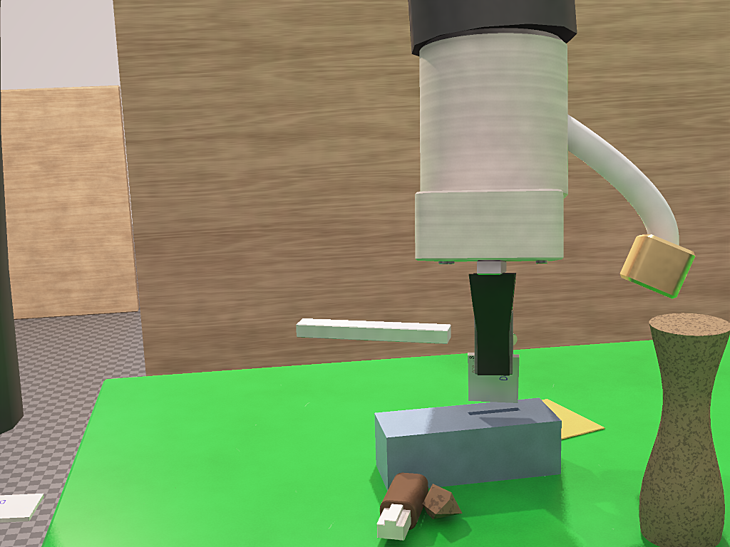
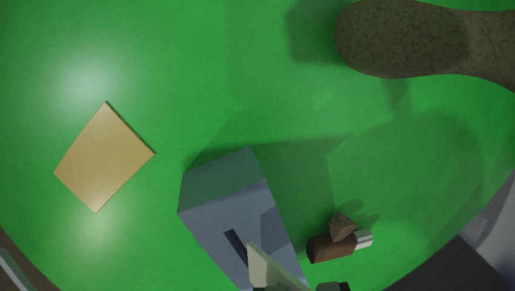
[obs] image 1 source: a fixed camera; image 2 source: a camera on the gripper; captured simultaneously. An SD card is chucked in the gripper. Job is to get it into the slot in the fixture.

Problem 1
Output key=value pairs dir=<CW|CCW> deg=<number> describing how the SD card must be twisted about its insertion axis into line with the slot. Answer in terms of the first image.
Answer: dir=CCW deg=19
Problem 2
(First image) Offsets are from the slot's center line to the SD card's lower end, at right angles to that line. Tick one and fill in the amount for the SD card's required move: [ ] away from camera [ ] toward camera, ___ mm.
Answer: Away from camera, 2.3 mm
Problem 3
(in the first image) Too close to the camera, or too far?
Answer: Too close.
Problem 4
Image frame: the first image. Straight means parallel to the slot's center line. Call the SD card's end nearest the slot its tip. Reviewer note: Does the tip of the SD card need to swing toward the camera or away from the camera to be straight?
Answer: The tip needs to swing 27° toward the camera.
